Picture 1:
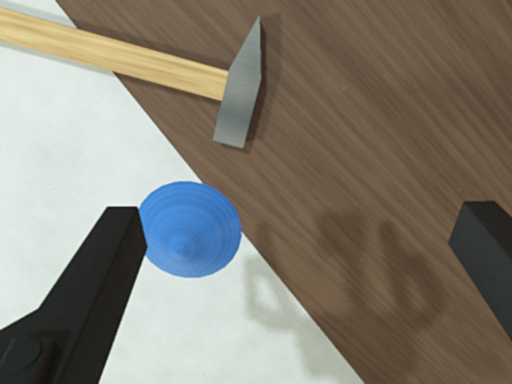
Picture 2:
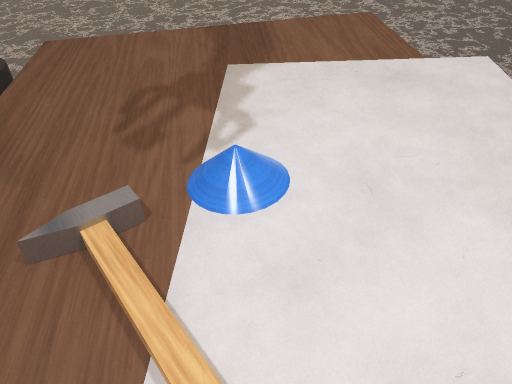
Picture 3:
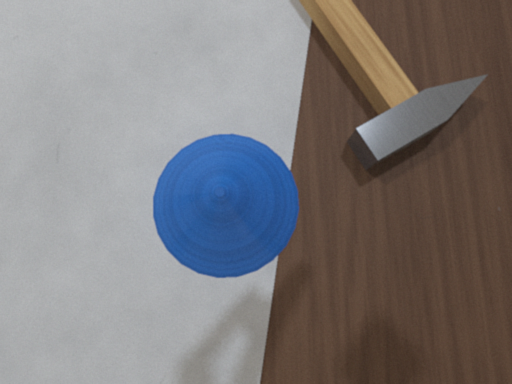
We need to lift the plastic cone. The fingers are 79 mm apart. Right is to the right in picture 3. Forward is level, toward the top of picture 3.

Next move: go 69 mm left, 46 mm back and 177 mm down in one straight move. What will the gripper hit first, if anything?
The plastic cone
